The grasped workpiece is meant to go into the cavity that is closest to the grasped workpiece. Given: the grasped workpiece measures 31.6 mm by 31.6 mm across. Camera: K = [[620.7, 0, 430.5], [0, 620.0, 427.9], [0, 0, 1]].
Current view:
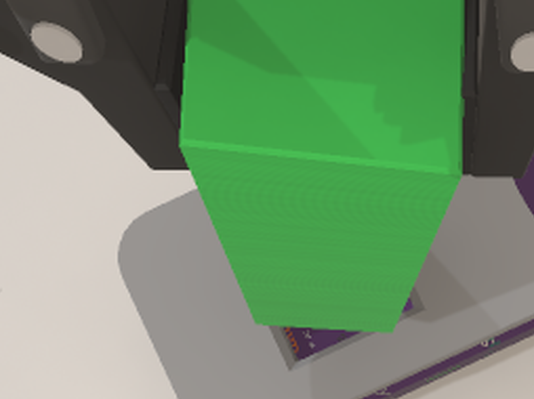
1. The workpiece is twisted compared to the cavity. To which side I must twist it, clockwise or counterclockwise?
Counterclockwise
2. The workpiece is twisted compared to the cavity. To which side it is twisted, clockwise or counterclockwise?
Clockwise
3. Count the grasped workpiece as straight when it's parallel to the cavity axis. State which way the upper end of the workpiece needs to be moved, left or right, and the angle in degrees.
Left, 10 degrees
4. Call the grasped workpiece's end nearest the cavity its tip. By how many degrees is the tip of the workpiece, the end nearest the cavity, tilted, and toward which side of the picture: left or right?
10° to the left
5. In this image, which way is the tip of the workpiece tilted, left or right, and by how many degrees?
Left, 10 degrees
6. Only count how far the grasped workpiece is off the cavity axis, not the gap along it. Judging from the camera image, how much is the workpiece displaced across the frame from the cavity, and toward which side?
1.5 mm toward the right
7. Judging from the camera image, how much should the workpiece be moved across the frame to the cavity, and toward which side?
1.5 mm toward the left
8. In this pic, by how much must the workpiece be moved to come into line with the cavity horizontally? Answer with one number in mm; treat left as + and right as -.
+1.5 mm
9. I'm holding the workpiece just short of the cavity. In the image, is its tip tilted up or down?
Down
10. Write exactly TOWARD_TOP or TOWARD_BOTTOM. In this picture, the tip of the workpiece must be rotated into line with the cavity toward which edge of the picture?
TOWARD_TOP
